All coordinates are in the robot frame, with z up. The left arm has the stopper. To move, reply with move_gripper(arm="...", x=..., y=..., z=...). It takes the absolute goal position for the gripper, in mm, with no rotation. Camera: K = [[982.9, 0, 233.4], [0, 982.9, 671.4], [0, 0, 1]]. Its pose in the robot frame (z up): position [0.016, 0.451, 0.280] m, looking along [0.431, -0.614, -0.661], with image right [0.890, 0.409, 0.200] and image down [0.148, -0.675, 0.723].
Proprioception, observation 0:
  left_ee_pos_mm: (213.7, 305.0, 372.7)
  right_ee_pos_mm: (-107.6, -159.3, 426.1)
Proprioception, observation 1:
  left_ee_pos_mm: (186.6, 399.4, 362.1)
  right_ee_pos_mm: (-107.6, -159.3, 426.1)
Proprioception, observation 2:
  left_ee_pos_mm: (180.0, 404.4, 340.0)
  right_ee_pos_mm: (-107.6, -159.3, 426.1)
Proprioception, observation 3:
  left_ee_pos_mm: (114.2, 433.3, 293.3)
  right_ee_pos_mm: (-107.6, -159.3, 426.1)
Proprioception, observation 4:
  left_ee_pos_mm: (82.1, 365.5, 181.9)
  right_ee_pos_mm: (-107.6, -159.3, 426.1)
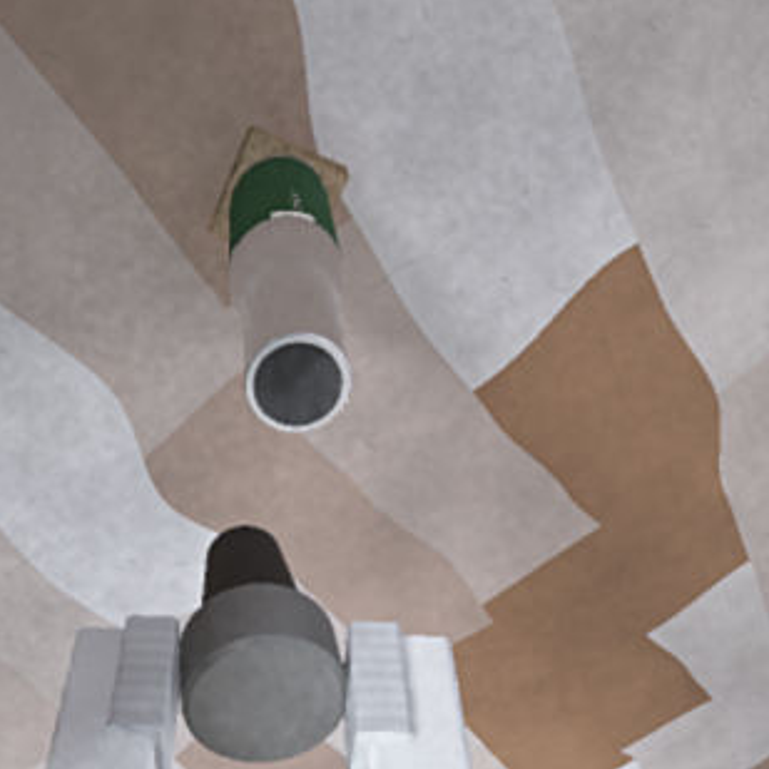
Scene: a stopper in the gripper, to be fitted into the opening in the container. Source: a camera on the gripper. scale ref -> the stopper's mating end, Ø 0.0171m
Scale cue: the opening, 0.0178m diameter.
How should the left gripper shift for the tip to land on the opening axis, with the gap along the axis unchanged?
move_gripper(arm="left", x=87.3, y=380.2, z=183.1)

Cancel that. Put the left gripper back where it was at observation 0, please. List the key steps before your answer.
Now at (82.1, 365.5, 181.9)
Move by (131.6, -60.5, 190.8)
x: 82.1 + 131.6 = 213.7
y: 365.5 - 60.5 = 305.0
z: 181.9 + 190.8 = 372.7
So: move_gripper(arm="left", x=213.7, y=305.0, z=372.7)

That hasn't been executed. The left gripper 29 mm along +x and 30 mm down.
move_gripper(arm="left", x=111.1, y=365.5, z=151.9)
